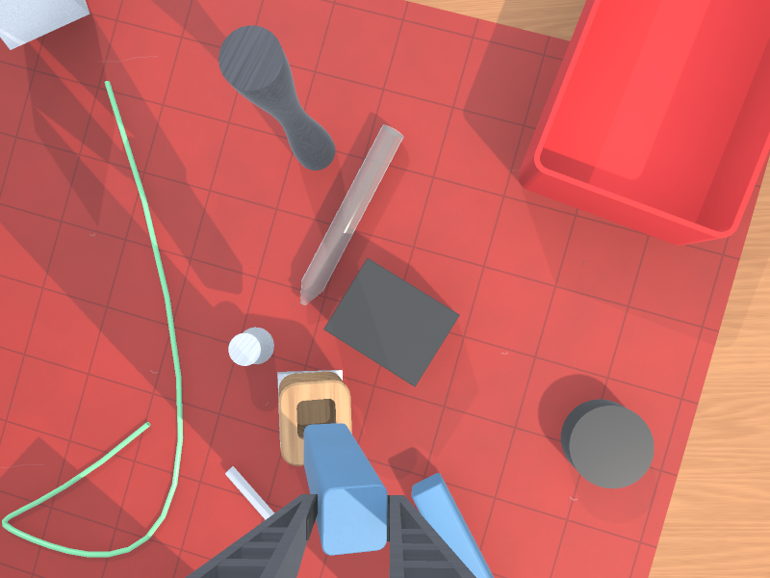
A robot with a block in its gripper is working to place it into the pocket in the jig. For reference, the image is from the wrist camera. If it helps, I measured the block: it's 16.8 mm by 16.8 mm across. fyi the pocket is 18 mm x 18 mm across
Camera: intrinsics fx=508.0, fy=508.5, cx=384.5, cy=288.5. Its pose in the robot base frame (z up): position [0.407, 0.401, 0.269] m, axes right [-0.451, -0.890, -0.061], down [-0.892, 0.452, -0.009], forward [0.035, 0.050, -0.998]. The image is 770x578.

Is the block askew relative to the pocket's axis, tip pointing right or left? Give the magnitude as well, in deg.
Left, 1 deg
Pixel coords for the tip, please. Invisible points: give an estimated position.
(325, 445)
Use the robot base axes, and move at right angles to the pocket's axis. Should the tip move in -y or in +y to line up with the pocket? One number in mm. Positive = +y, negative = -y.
0.2
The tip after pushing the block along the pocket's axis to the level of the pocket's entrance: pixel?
(317, 418)
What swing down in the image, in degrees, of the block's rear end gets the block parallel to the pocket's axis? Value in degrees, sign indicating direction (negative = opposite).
0
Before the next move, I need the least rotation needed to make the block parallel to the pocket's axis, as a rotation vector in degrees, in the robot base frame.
[-1, 0, 0]
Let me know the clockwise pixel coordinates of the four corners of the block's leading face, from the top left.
(303, 424), (348, 422), (347, 466), (303, 469)
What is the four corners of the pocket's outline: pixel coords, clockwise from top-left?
(296, 401), (335, 398), (336, 436), (297, 440)
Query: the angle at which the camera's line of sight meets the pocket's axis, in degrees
14 deg
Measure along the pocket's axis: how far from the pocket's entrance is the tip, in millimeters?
Hard to tell from nearly end-on: about 25 to 51 mm. A look from the side would help.
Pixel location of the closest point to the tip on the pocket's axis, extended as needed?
(325, 446)
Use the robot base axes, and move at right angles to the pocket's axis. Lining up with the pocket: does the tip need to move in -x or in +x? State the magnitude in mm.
0.0 mm
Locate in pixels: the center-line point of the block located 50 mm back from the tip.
(345, 495)
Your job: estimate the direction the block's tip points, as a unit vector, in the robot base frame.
[0.12, 0.26, -0.96]
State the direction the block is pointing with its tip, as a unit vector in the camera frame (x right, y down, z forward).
[-0.23, 0.02, 0.97]
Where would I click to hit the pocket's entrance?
(316, 419)
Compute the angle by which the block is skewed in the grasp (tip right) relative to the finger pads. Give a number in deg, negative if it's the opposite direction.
-14
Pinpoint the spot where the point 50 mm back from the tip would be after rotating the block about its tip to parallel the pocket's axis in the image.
(342, 495)
